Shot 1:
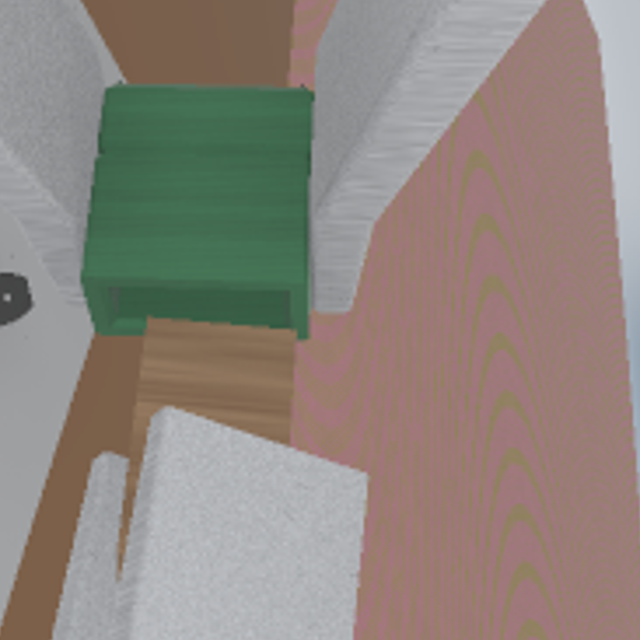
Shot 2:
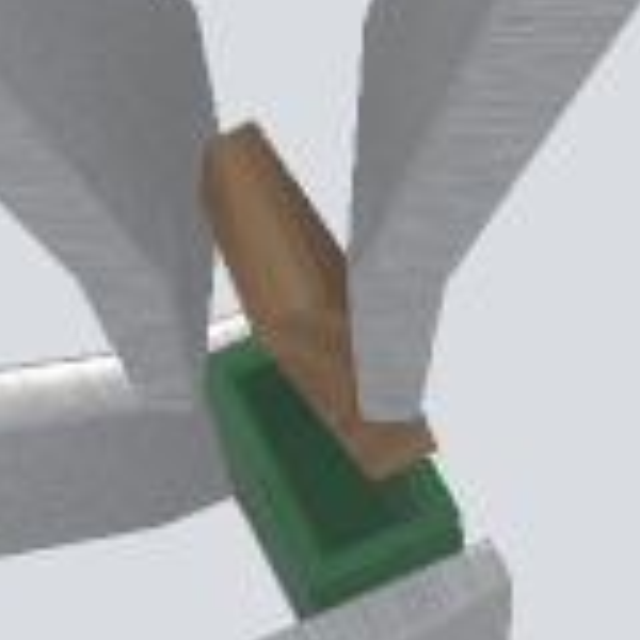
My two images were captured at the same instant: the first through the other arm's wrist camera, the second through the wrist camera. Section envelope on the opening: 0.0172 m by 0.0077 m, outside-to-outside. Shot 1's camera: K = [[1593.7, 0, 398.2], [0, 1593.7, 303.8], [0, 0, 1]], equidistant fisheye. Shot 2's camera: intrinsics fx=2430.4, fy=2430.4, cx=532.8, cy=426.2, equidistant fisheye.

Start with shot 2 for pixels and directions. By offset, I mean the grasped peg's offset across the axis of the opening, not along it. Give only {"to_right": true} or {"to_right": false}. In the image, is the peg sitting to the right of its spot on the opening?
{"to_right": true}

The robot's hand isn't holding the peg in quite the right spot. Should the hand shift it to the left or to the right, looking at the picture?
It should shift it to the left.

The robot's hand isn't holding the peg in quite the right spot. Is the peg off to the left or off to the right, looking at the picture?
It's off to the right.

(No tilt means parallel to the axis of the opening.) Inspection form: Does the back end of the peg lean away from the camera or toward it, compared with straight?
The back end leans 4° toward the camera.

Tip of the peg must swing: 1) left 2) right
1

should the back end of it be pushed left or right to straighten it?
right

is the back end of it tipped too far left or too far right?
left

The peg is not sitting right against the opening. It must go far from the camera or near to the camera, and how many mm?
Near to the camera, by 3.3 mm.

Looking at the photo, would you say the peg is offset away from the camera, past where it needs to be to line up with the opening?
Yes

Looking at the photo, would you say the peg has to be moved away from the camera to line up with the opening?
No

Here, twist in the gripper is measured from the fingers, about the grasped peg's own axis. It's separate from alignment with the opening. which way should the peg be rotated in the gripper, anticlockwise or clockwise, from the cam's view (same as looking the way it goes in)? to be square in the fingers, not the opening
clockwise

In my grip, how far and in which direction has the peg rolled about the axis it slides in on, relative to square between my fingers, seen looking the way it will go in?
24° counterclockwise

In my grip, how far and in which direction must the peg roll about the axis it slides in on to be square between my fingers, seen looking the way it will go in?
24° clockwise

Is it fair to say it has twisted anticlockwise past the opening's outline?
No

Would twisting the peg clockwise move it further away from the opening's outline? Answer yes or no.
Yes

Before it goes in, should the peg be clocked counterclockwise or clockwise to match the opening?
counterclockwise
